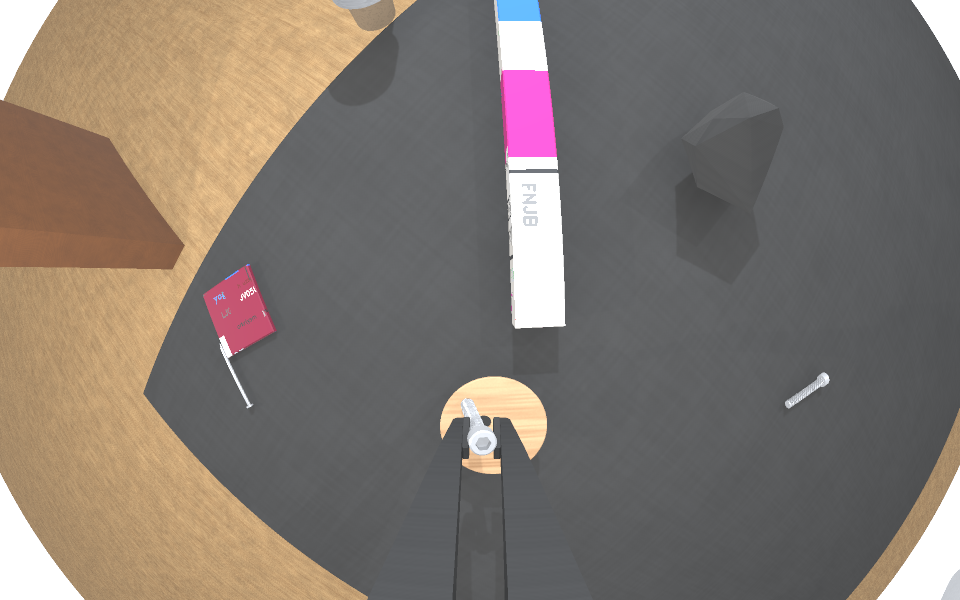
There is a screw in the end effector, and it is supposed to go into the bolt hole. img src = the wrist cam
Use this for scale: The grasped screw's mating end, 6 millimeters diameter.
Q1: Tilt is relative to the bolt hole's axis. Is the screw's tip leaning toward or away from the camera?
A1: It's leaning away from the camera.
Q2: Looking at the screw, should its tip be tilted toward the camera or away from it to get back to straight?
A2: toward
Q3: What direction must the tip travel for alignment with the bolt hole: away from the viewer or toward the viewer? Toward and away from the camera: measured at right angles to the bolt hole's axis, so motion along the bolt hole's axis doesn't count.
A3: away
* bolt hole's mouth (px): (483, 422)
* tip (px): (467, 404)
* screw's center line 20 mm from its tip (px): (473, 419)
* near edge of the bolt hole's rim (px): (484, 415)
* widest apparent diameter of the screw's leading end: 13 px
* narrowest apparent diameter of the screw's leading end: 12 px
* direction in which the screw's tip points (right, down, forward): [-0.14, -0.01, 0.99]
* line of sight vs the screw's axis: 19 degrees
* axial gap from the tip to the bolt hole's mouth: 2.9 mm
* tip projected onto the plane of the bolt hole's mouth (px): (467, 402)
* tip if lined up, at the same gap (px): (483, 424)
